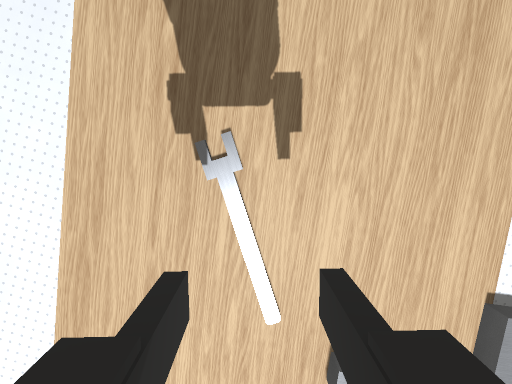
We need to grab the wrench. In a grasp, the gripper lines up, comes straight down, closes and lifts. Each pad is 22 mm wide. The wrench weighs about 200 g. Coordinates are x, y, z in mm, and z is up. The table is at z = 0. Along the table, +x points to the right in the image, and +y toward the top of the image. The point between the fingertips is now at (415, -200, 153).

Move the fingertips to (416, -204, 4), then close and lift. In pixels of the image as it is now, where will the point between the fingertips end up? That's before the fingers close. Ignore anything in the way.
(253, 226)

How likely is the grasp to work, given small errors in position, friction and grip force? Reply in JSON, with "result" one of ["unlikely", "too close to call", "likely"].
{"result": "likely"}

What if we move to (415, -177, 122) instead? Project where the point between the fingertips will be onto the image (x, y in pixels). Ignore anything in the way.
(253, 226)
